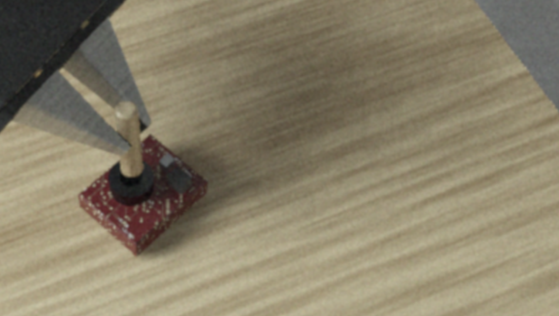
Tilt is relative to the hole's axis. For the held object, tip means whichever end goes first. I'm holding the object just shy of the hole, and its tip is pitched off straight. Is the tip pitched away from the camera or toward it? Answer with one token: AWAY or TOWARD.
TOWARD

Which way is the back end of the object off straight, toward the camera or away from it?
Away from the camera, by 8°.

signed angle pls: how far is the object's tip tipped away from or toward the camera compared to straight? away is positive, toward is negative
-8°
